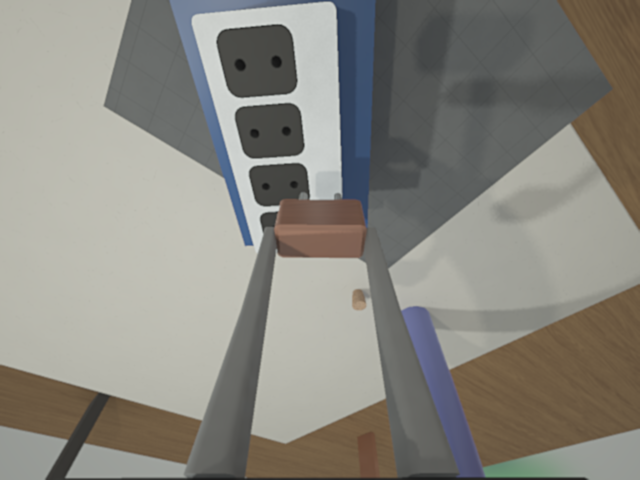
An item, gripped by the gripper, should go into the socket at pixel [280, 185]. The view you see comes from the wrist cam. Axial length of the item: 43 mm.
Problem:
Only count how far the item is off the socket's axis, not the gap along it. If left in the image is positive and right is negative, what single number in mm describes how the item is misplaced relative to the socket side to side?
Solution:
-25.0 mm
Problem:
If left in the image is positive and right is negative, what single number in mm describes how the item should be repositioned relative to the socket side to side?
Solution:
+25.0 mm
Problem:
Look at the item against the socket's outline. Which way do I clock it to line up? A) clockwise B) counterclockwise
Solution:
B
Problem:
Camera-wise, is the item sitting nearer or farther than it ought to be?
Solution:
nearer
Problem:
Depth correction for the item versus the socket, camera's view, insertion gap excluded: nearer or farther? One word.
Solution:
farther
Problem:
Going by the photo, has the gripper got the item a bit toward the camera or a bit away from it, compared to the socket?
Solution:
A bit toward the camera, 14.9 mm.
